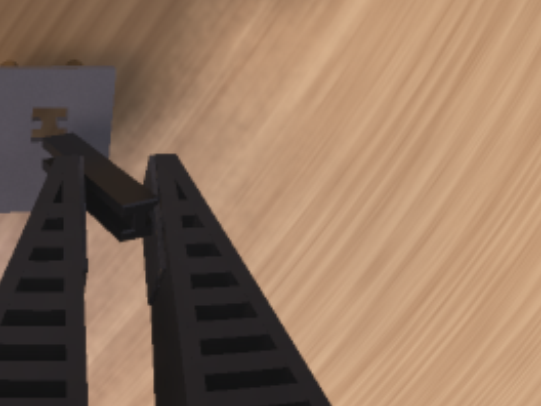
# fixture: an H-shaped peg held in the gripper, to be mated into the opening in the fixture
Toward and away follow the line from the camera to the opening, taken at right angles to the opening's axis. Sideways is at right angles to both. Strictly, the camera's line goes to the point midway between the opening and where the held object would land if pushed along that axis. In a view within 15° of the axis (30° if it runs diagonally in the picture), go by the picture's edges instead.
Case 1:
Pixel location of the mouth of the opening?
(49, 124)
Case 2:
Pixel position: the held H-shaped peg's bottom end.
(57, 150)
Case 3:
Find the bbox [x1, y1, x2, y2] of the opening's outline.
[31, 107, 68, 142]
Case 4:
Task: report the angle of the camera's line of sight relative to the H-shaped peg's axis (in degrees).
31
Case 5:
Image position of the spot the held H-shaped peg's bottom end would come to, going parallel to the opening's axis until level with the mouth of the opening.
(49, 134)
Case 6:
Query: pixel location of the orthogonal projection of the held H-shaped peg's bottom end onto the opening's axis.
(57, 140)
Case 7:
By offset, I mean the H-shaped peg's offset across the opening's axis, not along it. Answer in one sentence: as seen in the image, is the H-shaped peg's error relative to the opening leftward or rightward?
Its error is leftward.
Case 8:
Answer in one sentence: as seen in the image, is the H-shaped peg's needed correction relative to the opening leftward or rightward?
Its needed correction is rightward.
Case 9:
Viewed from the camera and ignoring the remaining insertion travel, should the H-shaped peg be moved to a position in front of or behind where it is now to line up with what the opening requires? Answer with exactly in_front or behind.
in_front
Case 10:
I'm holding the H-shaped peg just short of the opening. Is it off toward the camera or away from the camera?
It's off away from the camera.
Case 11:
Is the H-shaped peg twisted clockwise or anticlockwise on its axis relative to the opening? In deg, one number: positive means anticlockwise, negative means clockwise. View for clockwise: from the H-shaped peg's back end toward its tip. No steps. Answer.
3
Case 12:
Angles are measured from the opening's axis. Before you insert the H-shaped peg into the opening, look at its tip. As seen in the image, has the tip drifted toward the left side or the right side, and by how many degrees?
The left side, 12 degrees
